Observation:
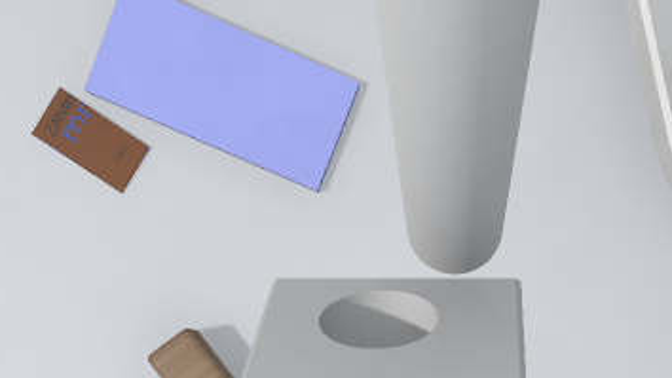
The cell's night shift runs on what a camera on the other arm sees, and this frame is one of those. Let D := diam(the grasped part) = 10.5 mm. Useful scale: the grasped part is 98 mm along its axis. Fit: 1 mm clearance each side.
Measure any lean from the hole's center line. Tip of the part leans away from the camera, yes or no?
Yes
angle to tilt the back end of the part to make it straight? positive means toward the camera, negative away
-49.2°
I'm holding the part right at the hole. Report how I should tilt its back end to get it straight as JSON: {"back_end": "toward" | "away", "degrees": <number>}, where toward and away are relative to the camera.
{"back_end": "away", "degrees": 49.2}
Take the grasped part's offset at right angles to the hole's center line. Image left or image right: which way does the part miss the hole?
Image right
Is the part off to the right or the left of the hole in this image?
The right
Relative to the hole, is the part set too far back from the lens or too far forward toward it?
Too far back from the lens, 11.1 mm.
